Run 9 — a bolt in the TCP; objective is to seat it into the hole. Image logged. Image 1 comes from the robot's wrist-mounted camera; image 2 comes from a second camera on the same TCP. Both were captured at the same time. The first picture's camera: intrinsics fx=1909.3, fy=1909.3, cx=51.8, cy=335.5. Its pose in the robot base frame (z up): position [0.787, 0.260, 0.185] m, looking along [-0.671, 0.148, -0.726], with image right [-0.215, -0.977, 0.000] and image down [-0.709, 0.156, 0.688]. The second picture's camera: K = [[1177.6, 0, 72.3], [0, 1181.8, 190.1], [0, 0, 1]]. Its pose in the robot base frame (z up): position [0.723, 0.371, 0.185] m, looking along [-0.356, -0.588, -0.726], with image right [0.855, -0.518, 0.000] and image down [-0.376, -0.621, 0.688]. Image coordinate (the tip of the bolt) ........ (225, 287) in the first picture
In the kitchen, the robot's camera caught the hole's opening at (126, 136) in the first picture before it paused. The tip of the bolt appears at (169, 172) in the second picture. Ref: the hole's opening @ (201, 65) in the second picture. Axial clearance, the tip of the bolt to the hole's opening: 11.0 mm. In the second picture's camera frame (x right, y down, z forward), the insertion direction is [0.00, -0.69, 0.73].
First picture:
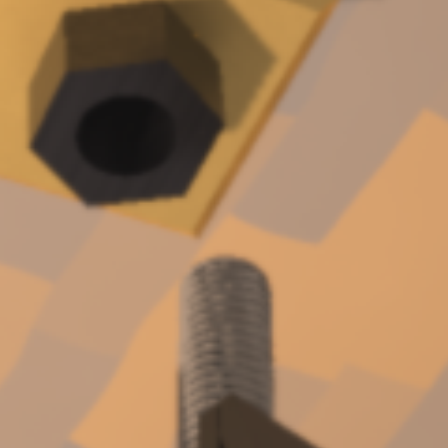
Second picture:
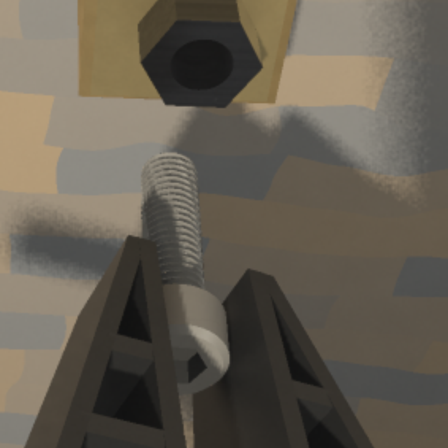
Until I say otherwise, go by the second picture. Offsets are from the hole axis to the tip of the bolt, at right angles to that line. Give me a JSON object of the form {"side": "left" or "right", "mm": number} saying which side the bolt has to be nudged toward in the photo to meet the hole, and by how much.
{"side": "right", "mm": 6.2}
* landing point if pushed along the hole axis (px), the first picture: (217, 205)
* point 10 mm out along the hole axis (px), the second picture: (207, 110)
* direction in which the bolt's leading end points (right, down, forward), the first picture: [0.06, -0.70, 0.71]

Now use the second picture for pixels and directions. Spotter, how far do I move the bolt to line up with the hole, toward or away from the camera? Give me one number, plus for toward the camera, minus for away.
+9.6 mm

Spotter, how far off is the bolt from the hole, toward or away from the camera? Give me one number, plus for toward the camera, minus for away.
-9.6 mm
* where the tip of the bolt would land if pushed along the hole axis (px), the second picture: (164, 122)
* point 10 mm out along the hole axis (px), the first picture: (129, 209)

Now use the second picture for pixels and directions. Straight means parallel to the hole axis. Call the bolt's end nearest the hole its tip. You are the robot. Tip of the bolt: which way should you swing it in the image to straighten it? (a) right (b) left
b

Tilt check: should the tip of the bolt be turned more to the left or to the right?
left
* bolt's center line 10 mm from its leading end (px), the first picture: (225, 370)
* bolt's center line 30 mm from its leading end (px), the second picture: (175, 331)
